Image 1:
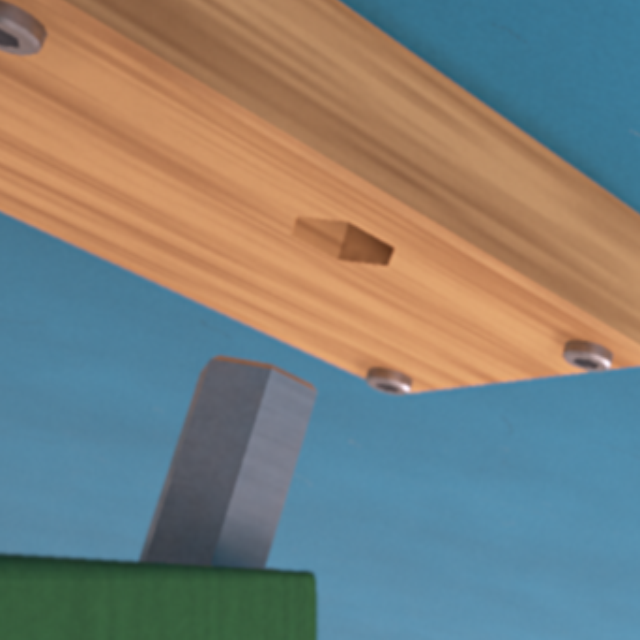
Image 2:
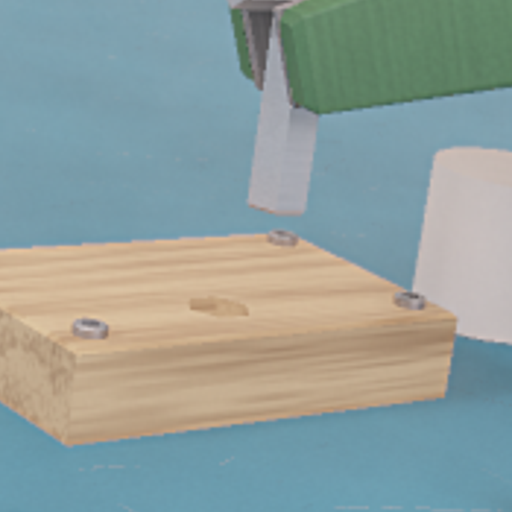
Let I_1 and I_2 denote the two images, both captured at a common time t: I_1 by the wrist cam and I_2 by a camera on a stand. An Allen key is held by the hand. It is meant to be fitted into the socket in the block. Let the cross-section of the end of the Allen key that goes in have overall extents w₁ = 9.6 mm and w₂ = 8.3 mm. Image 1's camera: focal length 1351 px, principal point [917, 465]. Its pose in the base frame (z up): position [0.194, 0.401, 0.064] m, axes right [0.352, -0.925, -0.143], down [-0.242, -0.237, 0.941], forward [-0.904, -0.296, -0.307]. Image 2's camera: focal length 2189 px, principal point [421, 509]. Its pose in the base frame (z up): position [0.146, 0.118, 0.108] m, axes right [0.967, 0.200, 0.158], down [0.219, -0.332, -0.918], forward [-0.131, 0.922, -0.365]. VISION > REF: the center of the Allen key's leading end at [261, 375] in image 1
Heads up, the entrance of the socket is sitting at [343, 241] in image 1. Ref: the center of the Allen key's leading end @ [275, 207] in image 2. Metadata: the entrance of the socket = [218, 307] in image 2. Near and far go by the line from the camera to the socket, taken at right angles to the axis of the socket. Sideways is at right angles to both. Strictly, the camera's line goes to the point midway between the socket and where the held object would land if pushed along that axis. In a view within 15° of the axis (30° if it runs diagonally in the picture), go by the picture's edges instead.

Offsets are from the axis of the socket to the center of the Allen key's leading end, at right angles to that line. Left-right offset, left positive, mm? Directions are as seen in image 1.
3.0 mm

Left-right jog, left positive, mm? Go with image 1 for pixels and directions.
-3.0 mm

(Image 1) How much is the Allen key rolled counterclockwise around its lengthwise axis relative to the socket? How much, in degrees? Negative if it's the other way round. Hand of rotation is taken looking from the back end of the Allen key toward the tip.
-8

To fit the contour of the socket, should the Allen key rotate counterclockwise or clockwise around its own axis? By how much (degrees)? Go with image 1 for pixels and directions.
counterclockwise, 8°

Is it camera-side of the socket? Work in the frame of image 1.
Yes.

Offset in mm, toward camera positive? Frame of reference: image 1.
5.6 mm
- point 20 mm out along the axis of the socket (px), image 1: [280, 446]
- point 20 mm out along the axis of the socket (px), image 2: [235, 174]
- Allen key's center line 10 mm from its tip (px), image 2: [285, 139]
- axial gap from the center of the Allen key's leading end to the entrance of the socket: 15.9 mm
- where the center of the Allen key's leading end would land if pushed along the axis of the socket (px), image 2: [261, 312]
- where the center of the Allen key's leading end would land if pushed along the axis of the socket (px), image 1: [314, 207]

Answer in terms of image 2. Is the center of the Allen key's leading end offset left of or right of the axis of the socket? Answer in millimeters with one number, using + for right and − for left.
6.3

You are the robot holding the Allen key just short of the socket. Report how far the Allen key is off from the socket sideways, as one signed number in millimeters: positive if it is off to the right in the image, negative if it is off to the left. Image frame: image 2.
+6.3 mm

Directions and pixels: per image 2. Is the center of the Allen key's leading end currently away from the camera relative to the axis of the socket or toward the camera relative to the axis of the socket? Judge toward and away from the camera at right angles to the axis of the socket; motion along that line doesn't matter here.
away
